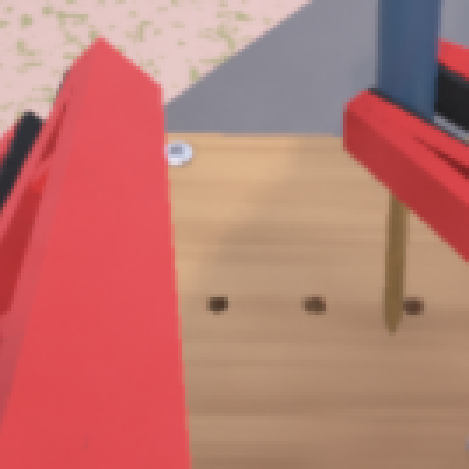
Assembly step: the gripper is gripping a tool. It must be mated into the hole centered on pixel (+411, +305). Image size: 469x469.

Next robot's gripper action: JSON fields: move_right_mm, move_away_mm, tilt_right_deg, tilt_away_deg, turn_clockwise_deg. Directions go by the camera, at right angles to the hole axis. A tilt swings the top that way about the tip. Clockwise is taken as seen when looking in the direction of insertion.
{"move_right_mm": 2.5, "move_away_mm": 5.5, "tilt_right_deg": 0, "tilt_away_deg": 0, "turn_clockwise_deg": 0}
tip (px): (391, 334)
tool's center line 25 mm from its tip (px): (398, 203)
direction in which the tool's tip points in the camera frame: [-0.04, 0.71, 0.70]

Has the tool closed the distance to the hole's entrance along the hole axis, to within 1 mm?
yes
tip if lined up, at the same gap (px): (411, 304)
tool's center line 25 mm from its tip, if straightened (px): (398, 203)
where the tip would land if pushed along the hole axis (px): (391, 335)
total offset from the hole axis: 6 mm
